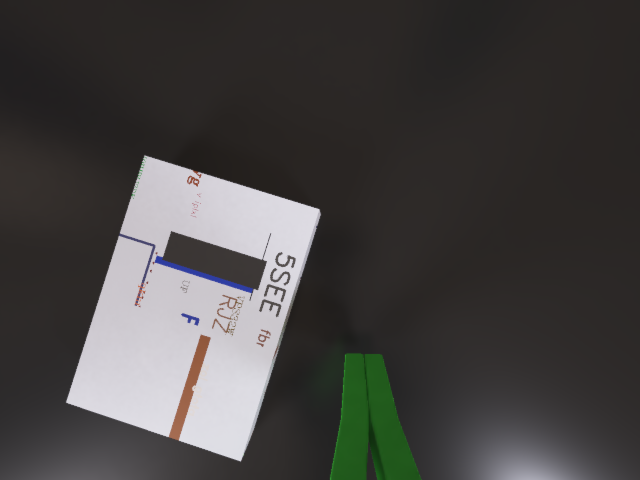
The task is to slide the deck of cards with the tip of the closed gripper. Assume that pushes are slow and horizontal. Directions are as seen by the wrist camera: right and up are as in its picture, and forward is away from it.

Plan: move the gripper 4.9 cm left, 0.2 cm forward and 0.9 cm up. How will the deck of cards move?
It slides, and turns clockwise by about 10° (seen from above).
